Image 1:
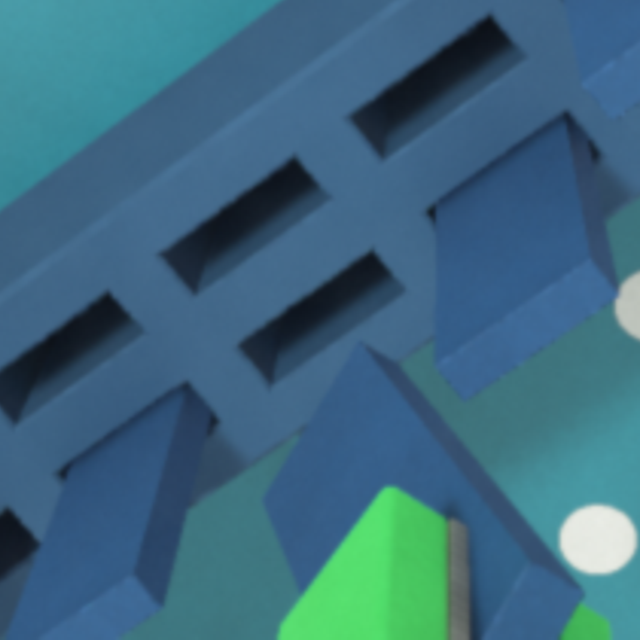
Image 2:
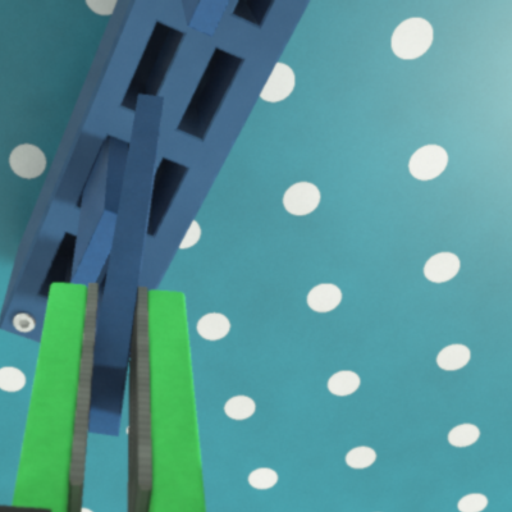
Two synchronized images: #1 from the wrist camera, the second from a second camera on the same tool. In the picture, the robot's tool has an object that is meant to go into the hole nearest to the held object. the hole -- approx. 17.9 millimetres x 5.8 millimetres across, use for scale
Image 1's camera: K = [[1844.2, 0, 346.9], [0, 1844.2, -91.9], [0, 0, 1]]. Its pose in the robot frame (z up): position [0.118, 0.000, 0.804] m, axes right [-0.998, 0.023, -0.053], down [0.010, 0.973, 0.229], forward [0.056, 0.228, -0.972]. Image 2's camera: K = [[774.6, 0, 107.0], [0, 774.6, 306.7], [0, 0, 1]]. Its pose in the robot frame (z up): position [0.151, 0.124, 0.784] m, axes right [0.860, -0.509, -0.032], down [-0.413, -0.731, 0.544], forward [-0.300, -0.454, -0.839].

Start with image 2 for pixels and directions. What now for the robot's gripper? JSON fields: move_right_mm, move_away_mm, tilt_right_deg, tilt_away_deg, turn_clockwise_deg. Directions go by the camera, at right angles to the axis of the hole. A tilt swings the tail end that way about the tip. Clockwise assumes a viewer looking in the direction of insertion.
{"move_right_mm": 1.3, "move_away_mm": -3.2, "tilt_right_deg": 7, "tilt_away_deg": -17, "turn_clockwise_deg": 19}
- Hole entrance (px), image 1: (321, 320)
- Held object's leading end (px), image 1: (329, 430)
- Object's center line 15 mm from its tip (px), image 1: (361, 484)
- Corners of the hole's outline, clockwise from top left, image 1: (236, 347), (372, 250), (406, 293), (271, 388)
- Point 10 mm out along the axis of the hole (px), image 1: (314, 365)
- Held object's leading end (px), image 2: (147, 134)
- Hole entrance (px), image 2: (151, 70)
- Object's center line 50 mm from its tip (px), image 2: (110, 373)
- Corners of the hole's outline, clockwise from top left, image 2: (156, 21), (184, 33), (146, 116), (120, 105)
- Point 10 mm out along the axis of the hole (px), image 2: (152, 86)
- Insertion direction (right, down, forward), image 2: [0.03, -0.54, 0.84]
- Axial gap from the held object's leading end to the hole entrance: 27 mm
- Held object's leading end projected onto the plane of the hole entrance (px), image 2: (145, 87)
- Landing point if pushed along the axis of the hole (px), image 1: (345, 299)
